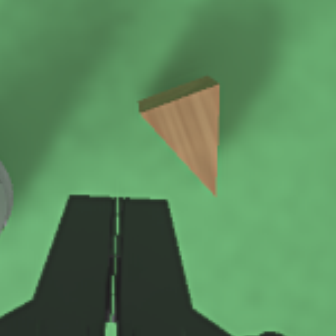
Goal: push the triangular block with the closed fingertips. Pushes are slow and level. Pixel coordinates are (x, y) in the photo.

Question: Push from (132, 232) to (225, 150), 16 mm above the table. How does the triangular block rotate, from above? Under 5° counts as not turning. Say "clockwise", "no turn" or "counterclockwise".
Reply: counterclockwise
